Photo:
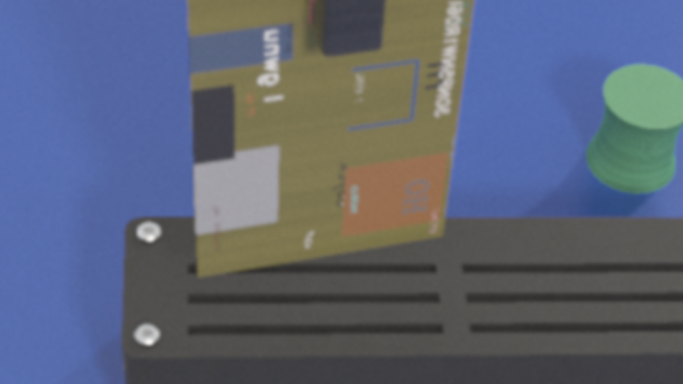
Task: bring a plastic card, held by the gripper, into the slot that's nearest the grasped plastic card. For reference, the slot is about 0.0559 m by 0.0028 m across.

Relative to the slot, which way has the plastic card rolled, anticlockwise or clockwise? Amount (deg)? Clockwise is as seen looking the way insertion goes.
Anticlockwise, 12°

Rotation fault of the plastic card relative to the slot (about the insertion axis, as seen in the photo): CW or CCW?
CCW

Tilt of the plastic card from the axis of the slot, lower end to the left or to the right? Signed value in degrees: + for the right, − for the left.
1

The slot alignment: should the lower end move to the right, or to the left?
Left

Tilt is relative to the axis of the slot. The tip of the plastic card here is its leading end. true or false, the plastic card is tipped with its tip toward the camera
true

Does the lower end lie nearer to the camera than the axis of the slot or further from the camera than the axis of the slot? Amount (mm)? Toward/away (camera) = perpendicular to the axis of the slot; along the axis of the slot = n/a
Nearer, 0.7 mm
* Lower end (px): x=322, y=255
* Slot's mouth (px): x=314, y=298
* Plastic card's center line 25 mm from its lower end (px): x=326, y=169
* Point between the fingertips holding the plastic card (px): x=337, y=15
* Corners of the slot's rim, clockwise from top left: x=187, y=293, x=439, y=293, x=440, y=302, x=187, y=303
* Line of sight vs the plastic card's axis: 43°
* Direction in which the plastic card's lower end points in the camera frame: [-0.08, 0.60, 0.79]

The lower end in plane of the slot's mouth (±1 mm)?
No
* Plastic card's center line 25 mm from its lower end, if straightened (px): x=327, y=173
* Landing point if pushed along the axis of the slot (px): x=318, y=301
